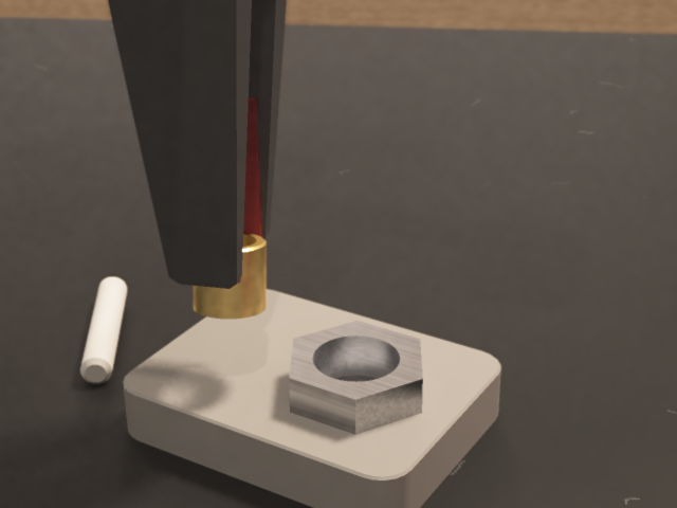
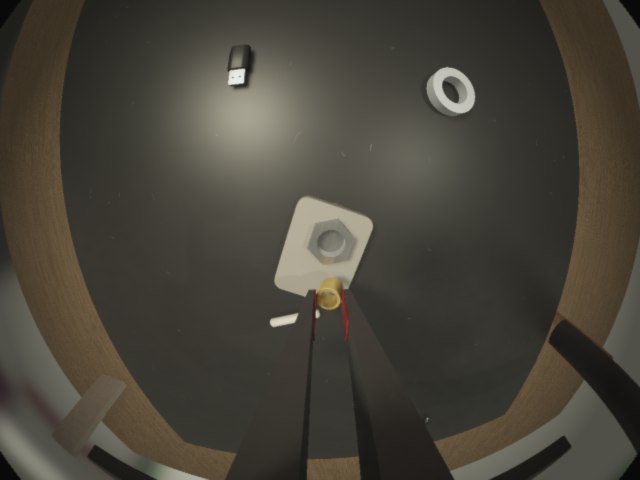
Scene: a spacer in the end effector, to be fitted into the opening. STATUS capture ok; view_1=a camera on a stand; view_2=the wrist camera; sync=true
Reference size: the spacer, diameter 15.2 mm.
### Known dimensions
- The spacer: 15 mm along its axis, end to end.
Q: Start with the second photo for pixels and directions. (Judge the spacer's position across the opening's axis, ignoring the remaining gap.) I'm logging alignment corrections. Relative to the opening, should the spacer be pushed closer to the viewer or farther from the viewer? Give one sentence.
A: It should be pushed closer to the viewer.
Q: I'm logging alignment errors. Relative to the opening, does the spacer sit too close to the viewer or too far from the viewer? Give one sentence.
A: It sits too far from the viewer.
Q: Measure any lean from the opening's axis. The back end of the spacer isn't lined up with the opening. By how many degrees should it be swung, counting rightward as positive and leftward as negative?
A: +11°
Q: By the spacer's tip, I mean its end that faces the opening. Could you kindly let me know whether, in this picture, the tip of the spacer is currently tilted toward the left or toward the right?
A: The tip is tilted toward the right.
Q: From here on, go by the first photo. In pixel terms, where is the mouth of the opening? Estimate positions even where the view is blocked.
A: (356, 358)
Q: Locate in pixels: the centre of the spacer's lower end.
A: (229, 307)
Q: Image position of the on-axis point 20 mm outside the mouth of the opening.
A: (356, 273)
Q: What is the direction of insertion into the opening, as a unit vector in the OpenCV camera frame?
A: [0.01, 0.89, 0.45]
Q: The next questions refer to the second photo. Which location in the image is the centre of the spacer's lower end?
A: (332, 288)
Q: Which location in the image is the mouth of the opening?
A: (331, 243)
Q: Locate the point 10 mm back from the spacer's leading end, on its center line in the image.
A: (329, 295)
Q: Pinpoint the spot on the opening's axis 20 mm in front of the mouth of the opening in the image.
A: (332, 253)
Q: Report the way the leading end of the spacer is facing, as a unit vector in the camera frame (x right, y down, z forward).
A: [0.20, -0.28, 0.94]
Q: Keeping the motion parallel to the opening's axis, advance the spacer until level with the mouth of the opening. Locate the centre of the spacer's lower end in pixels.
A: (331, 281)
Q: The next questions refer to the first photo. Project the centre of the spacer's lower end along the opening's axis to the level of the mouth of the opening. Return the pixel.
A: (231, 345)
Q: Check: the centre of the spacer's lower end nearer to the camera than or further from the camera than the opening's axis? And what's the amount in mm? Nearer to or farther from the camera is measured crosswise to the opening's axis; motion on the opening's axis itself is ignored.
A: Further, 6.5 mm
